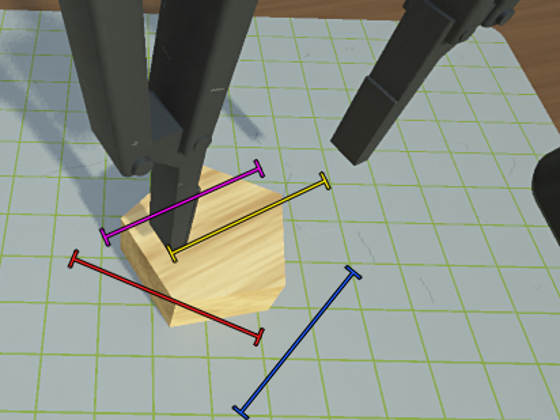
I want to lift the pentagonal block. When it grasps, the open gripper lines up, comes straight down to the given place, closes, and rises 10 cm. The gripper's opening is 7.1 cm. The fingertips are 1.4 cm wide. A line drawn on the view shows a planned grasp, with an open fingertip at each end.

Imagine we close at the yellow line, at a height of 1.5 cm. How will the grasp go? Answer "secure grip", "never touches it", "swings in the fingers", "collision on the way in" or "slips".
collision on the way in
